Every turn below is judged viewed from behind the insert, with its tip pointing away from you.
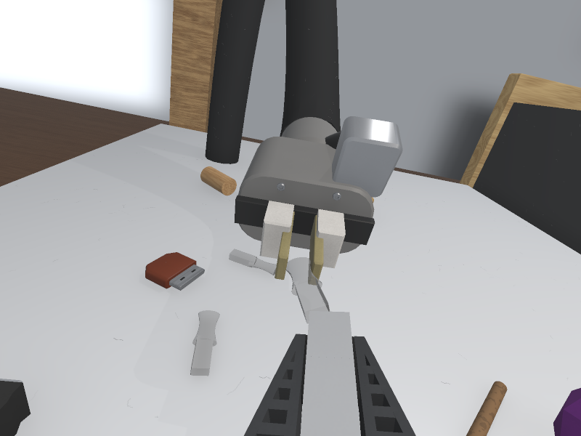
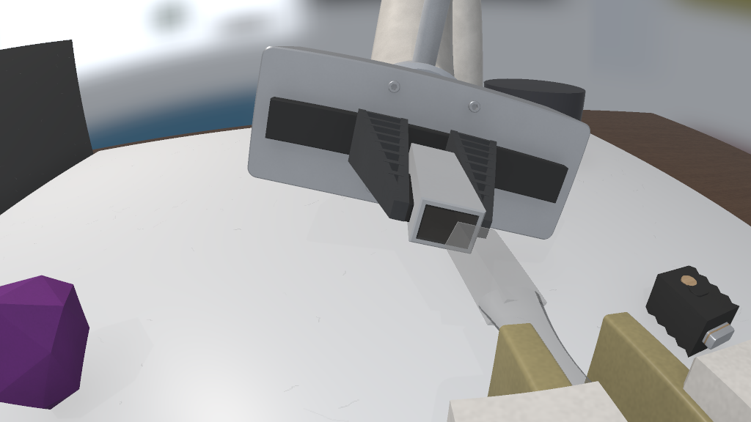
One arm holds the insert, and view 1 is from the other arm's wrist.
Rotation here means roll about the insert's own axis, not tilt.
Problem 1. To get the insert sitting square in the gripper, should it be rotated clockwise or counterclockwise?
counterclockwise
